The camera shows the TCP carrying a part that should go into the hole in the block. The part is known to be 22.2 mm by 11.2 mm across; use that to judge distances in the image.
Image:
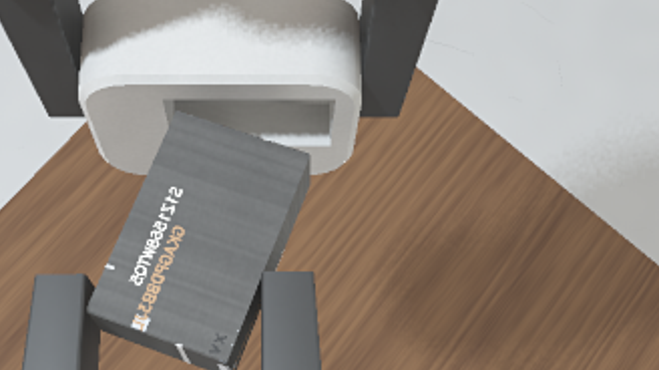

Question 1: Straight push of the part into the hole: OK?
Not yet. Swing the part's back end 21° right, pivoting on its leading end. Turn it 2° clockwise, as seen from its back end. Shift the part 8 mm to the far side. Then push it straight in.
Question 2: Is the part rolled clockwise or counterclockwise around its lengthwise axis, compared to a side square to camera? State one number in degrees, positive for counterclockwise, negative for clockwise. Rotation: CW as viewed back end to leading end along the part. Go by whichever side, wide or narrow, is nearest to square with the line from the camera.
13
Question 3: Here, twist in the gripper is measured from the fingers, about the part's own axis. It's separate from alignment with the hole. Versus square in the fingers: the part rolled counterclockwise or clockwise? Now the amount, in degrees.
0°
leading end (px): (245, 146)
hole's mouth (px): (250, 123)
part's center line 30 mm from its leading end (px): (172, 317)
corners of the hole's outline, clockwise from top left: (162, 99), (336, 99), (330, 145), (172, 145)
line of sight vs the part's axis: 68°
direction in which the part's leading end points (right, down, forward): [0.36, -0.89, 0.28]
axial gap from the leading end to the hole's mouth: 8 mm
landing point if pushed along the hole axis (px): (245, 101)
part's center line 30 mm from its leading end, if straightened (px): (243, 329)
